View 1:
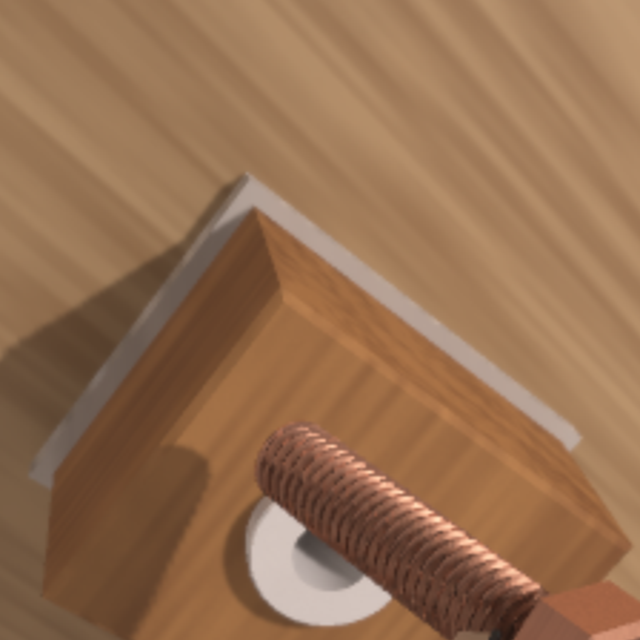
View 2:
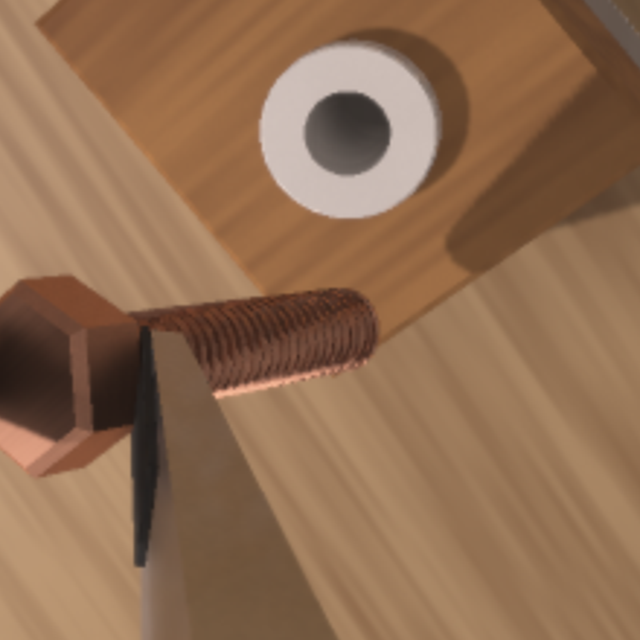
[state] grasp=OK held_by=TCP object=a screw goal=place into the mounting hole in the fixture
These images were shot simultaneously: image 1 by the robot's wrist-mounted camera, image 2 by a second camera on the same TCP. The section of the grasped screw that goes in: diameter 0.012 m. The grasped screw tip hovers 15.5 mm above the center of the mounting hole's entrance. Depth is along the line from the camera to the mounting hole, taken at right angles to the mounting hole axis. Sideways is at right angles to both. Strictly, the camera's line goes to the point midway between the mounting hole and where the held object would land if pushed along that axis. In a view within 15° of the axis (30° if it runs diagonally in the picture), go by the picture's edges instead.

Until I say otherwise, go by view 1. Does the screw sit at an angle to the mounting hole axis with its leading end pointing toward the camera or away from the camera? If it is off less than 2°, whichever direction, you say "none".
Toward

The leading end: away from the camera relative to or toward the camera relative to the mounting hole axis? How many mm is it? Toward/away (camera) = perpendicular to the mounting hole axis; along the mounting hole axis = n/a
Toward, 24.1 mm

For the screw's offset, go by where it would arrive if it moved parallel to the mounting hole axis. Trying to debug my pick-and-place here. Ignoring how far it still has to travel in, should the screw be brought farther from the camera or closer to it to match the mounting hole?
Farther

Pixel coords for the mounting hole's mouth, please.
x=332, y=556

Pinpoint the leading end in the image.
x=290, y=459

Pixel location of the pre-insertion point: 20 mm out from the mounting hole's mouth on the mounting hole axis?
x=351, y=622

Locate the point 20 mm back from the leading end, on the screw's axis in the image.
x=381, y=528

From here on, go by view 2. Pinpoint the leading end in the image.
x=345, y=329

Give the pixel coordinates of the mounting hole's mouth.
x=347, y=133

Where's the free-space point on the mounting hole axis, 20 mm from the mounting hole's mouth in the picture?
x=324, y=165

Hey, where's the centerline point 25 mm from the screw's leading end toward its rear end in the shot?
x=233, y=346

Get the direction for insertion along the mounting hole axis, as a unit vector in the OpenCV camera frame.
[0.33, -0.33, 0.88]

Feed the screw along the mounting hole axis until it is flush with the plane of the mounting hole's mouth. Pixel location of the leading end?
x=360, y=294

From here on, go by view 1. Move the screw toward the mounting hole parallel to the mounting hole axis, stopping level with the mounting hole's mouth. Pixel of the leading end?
x=279, y=415

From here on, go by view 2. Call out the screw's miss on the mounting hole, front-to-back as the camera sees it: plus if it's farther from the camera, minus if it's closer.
+20.6 mm

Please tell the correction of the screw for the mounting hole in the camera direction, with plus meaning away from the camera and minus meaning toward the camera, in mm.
-20.6 mm
